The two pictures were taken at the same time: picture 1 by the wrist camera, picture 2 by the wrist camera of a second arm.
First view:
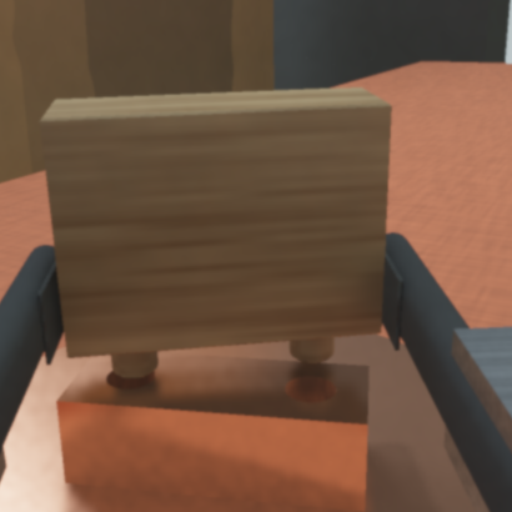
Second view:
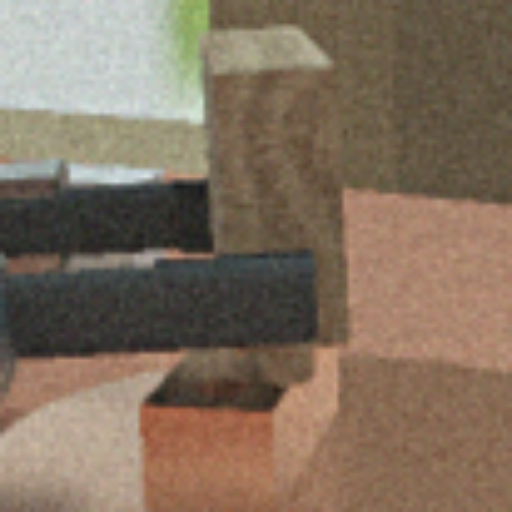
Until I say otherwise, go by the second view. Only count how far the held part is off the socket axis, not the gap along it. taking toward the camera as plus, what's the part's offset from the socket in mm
+1 mm

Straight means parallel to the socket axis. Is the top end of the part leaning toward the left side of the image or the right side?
Left side

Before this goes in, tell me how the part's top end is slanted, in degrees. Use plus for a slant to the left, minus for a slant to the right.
+3°

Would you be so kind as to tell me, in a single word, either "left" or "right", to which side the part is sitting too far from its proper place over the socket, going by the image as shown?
right

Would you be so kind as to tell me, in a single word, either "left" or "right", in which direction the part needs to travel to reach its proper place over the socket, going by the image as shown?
left
